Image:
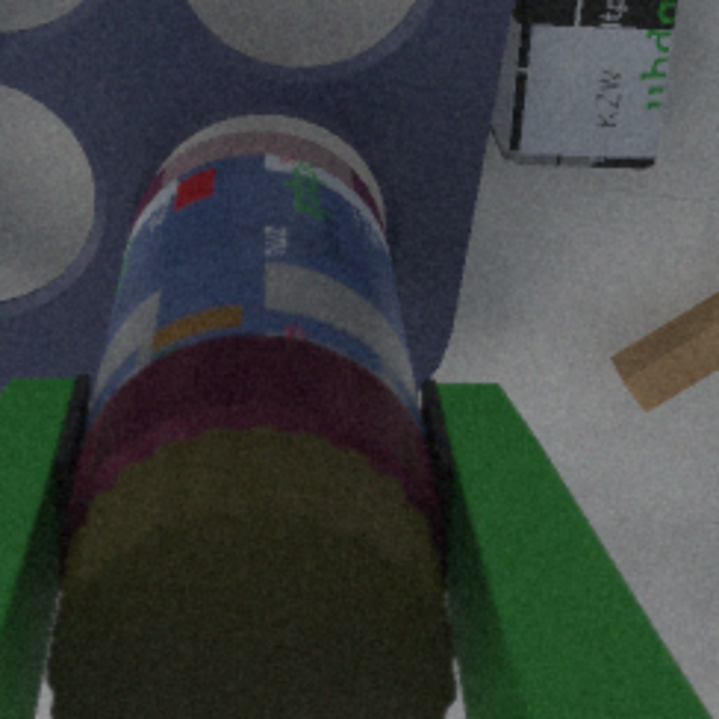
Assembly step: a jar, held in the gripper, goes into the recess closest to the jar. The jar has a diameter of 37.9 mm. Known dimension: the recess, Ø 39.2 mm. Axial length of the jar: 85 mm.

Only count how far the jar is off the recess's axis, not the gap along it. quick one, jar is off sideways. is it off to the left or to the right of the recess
to the left

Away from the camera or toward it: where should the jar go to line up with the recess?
Away from it

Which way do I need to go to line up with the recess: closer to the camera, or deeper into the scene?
Deeper into the scene.

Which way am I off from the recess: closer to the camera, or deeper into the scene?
Closer to the camera.
